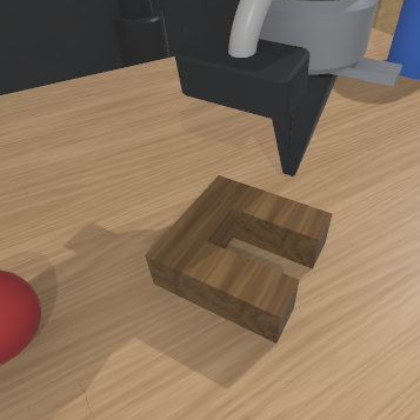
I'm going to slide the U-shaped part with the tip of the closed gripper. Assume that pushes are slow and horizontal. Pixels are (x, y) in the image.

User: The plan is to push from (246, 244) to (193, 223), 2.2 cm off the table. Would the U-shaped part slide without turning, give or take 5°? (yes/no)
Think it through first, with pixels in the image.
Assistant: In the image, it goes mostly left.
The center of mass is at (237, 245). Projected to the push's height, it's at (237, 239).
The push's line passes through the center of mass.
Pushing left, through the center of mass, slides it with almost no turn.
Answer: yes
